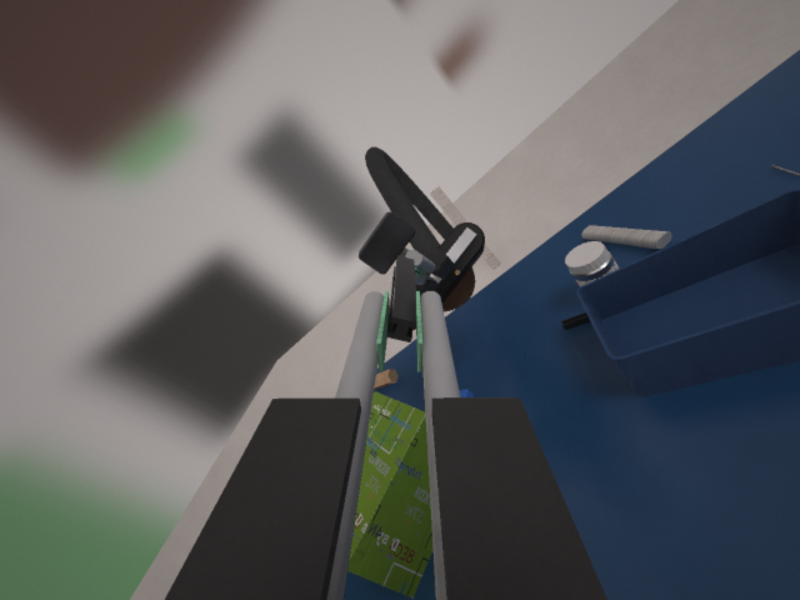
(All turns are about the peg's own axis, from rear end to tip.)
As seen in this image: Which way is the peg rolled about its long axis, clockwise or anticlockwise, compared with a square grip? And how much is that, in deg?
Clockwise, 17°
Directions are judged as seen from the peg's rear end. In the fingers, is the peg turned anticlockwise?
No
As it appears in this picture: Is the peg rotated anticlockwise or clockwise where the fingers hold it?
Clockwise
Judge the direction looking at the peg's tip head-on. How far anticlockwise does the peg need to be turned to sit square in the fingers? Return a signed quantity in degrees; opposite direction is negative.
-17
